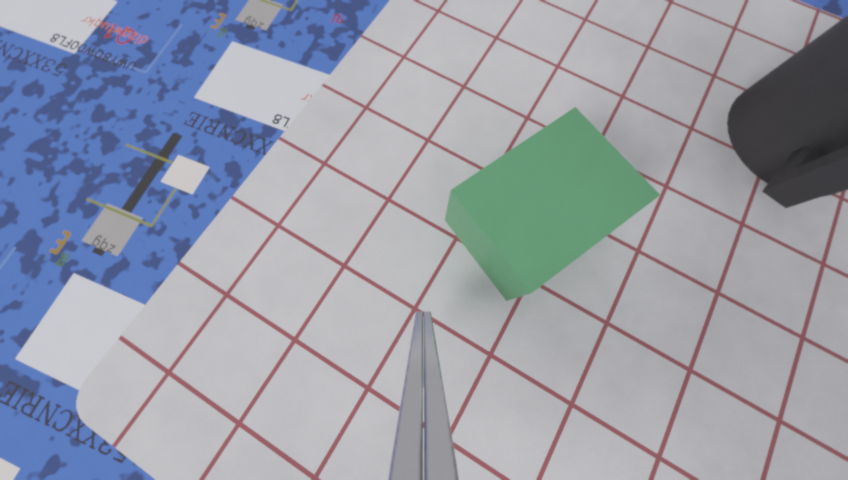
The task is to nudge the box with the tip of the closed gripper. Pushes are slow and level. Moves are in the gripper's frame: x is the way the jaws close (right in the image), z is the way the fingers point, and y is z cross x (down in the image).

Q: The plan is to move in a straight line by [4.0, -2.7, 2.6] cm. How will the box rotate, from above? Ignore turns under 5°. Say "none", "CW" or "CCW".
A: none

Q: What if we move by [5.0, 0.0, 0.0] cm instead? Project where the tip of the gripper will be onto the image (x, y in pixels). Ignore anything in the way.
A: [546, 322]

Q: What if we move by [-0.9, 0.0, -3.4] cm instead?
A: [395, 399]

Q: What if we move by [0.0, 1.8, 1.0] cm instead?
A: [423, 336]

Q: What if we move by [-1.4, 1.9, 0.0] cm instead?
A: [390, 355]

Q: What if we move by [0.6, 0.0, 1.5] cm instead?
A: [436, 298]

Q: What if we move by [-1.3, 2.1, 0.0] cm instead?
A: [393, 359]
